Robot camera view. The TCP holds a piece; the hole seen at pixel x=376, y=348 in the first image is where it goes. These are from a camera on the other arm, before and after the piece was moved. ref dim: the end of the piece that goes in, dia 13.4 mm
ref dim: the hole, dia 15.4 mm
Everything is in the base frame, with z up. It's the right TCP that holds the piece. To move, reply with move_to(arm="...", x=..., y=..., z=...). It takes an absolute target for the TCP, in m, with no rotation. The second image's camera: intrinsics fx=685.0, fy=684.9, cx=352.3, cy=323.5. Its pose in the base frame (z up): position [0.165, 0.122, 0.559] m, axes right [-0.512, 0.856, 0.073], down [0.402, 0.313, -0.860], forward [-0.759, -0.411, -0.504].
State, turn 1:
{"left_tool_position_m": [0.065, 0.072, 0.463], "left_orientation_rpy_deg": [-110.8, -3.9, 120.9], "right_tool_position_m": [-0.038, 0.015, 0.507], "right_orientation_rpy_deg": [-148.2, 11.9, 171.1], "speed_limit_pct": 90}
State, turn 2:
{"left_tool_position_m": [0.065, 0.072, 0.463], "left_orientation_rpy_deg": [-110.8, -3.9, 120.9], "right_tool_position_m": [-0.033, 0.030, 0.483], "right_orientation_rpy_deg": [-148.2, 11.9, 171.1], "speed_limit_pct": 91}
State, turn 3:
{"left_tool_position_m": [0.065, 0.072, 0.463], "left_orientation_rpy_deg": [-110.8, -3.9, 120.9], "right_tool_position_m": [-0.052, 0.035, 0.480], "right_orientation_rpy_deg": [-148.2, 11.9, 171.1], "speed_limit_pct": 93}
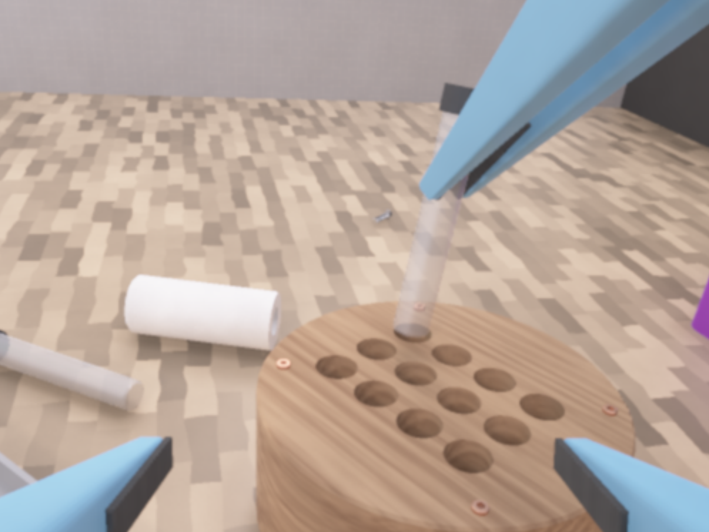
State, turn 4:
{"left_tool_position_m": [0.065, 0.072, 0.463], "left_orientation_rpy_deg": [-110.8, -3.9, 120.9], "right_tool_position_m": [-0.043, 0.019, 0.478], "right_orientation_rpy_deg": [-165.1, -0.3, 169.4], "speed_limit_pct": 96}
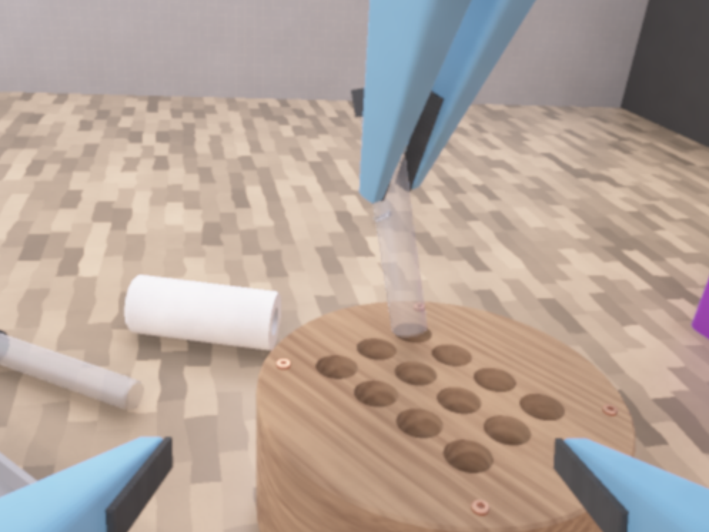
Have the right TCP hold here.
move_to(arm="right", x=-0.043, y=0.019, z=0.478)
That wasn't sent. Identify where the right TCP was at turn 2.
[-0.033, 0.030, 0.483]
